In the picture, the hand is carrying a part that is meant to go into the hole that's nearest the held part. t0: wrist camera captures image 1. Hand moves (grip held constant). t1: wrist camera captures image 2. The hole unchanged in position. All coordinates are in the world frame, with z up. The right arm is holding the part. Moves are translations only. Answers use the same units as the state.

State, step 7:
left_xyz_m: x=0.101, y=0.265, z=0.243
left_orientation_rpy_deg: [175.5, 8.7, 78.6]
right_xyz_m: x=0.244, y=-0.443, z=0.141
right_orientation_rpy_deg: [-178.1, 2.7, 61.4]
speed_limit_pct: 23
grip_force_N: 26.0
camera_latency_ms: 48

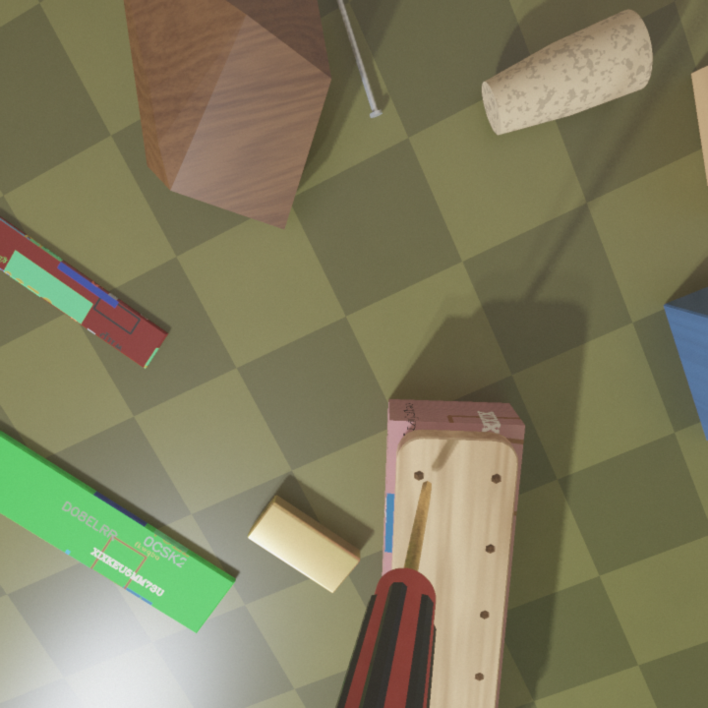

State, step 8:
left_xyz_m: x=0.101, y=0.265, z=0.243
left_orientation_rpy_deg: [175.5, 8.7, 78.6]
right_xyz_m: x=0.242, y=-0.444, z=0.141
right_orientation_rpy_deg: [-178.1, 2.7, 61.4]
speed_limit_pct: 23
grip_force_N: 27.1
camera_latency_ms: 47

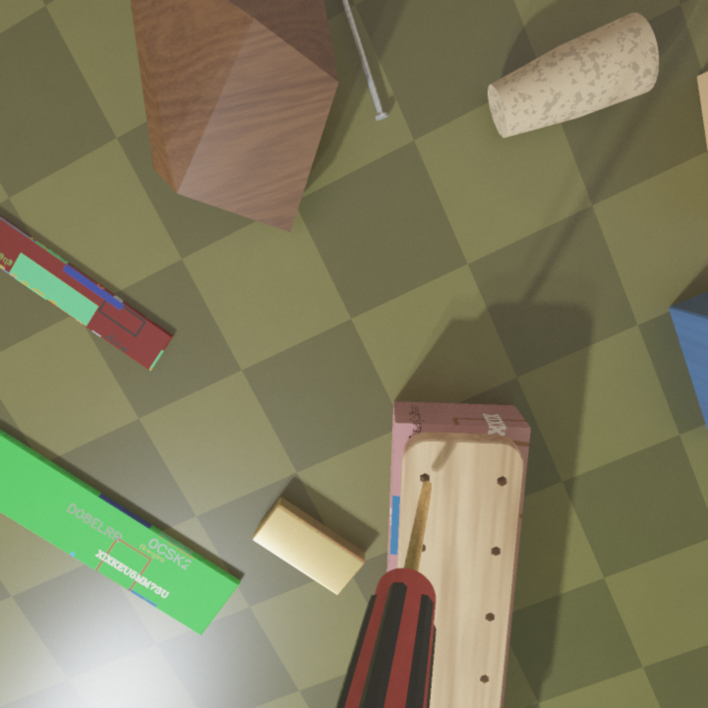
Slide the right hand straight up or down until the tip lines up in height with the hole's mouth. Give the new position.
x=0.242, y=-0.444, z=0.138
